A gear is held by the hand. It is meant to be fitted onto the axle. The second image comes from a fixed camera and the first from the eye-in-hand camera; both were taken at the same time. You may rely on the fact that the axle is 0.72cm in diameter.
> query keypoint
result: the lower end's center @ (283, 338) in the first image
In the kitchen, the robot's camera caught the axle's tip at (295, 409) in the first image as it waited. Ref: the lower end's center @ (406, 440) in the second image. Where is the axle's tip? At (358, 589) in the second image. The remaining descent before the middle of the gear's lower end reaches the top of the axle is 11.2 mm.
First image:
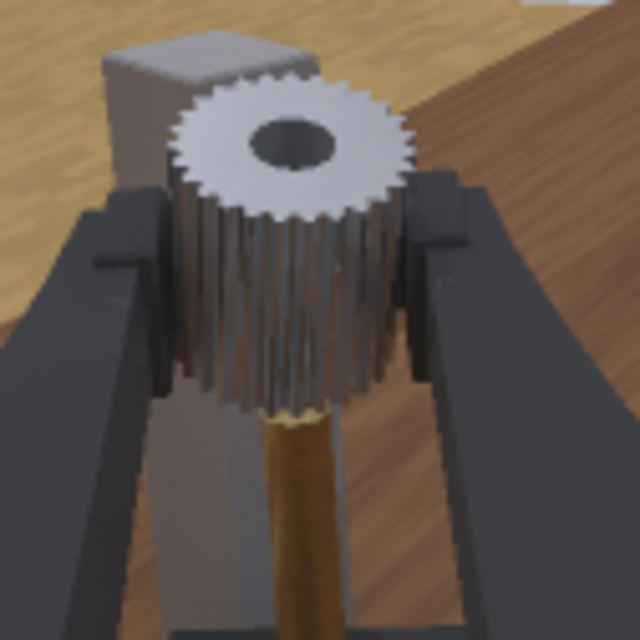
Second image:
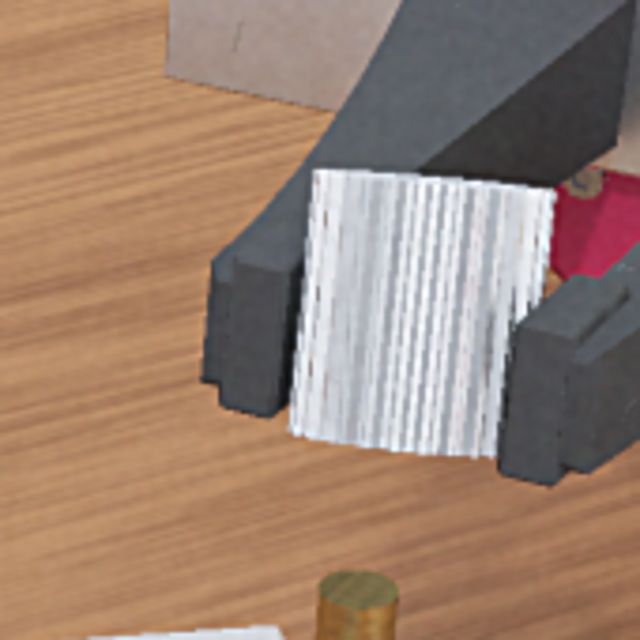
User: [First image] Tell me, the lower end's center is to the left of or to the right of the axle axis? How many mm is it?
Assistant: 0.7 mm left
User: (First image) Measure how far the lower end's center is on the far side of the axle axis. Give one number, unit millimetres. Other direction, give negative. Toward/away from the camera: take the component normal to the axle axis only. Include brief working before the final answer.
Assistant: The first image: lower end at (283, 338), axle at (295, 409)
The second image: lower end at (406, 440), axle at (358, 589)
Let g be the gap along the axis, d the offset away from the first image's camera, and s the offset to the right in the first image
s ≈ -0.7 mm
In the first image it looks 6.8 mm out along the axis: 0.91 g + 0.42 d = 6.8
In the second image it looks 13.5 mm out along the axis: 0.87 g - 0.46 d + 0.15 s = 13.5
Solving: g = 11.3 mm, d = -8.2 mm
Answer: -8.2
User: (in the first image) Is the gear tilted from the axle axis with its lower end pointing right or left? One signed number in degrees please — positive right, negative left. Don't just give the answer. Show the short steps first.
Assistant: Lower end at (283, 338)
20 mm back along its center line: (291, 171)
If it were straight, that would be at (268, 135)
The difference has a component of 20.6 px right
At about 11.34 px/mm, that's 20.6 / 11.34 = 1.8 mm
Its back end leans asin(1.8 / 20) = 5° that way, so its lower end points left
Answer: -5
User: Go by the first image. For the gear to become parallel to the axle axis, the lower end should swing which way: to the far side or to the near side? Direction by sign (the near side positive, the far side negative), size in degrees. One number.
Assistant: 21
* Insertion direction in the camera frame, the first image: [0.06, 0.93, 0.35]
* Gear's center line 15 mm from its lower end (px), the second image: (424, 271)
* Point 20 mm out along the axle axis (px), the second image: (375, 387)
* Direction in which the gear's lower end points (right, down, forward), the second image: [-0.08, 0.97, 0.21]
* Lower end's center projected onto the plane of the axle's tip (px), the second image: (397, 551)
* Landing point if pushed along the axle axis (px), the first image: (291, 445)
